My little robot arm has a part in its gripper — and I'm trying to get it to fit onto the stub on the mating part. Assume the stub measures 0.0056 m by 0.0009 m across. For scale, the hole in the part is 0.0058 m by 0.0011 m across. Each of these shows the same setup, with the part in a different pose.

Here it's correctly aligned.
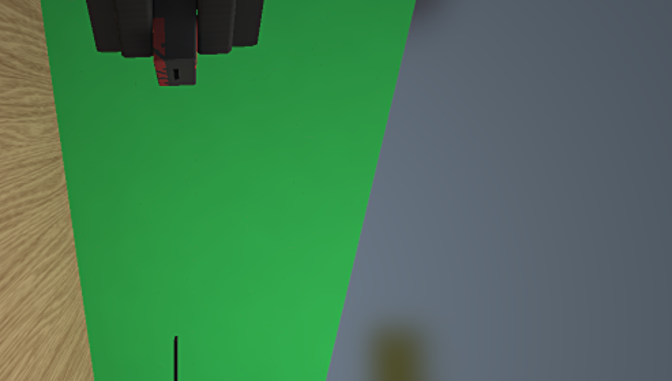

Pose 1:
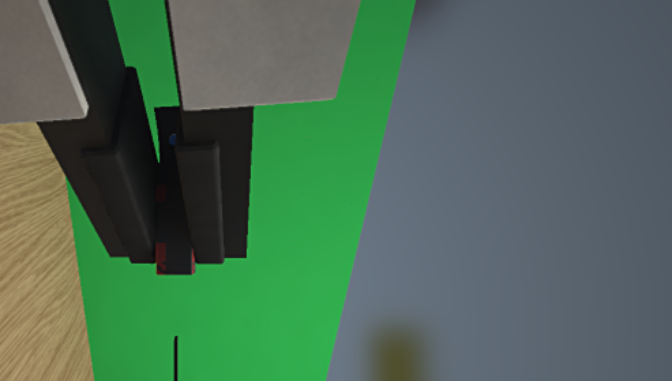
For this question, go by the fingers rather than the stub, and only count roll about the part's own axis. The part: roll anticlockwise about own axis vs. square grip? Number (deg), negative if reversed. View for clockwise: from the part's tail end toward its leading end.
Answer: 4.0
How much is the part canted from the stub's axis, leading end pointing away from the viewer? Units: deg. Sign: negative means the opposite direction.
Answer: -2.4

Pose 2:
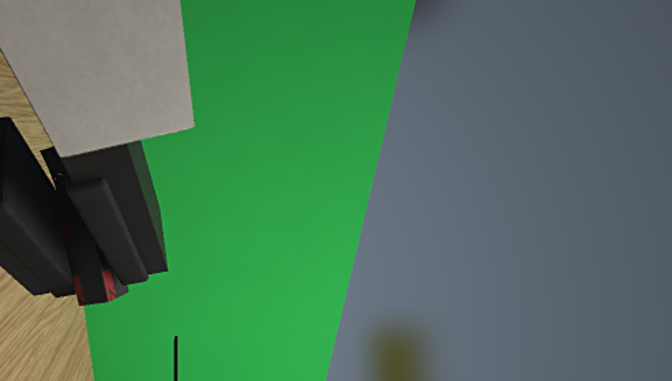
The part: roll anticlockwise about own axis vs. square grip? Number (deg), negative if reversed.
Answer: -13.6

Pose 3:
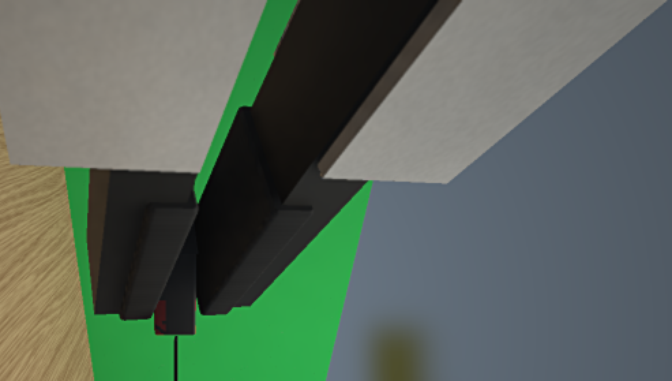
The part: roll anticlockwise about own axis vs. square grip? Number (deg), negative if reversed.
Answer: -15.8
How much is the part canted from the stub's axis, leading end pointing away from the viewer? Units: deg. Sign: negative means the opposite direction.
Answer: 0.8

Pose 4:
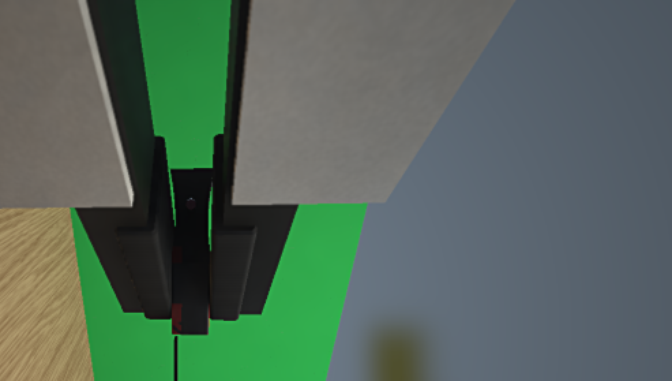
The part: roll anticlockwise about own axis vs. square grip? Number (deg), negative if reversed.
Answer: 0.0
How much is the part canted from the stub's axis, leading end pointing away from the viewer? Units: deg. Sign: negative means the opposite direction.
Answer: 0.0

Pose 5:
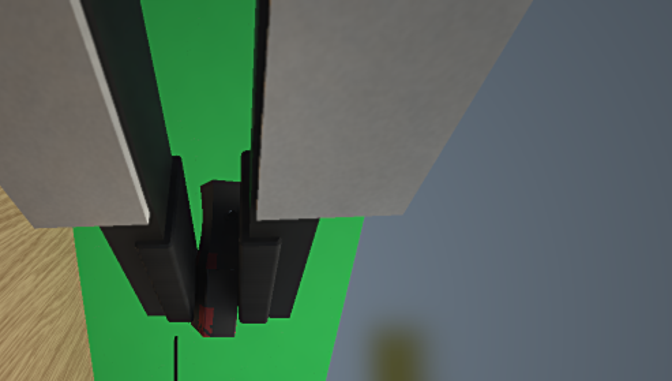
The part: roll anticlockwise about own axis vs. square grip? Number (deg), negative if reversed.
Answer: 20.5

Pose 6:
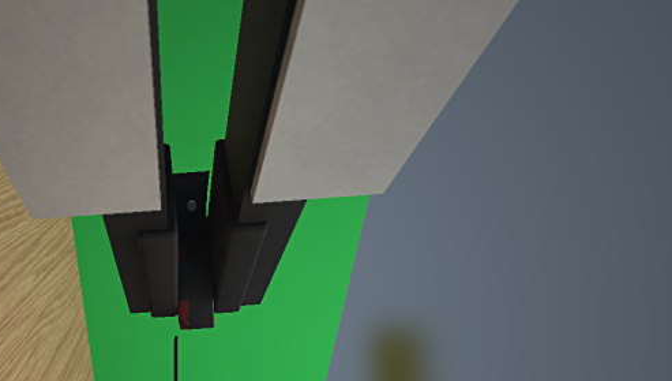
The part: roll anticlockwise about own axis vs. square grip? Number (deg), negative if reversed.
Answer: 0.0
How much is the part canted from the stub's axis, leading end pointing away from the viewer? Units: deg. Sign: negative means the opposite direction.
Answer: -0.1

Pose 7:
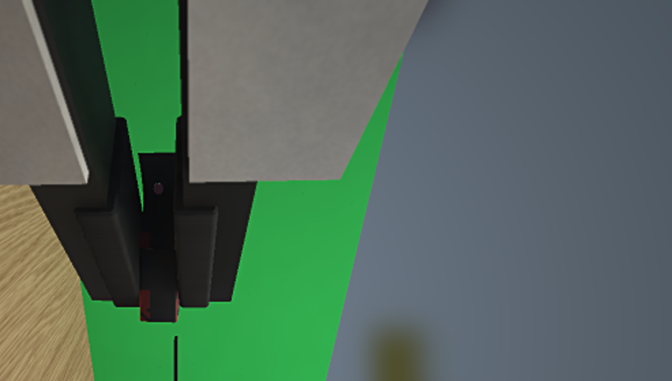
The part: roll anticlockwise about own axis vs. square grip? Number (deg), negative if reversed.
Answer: 0.0
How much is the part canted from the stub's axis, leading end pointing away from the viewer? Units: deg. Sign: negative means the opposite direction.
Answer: 0.1
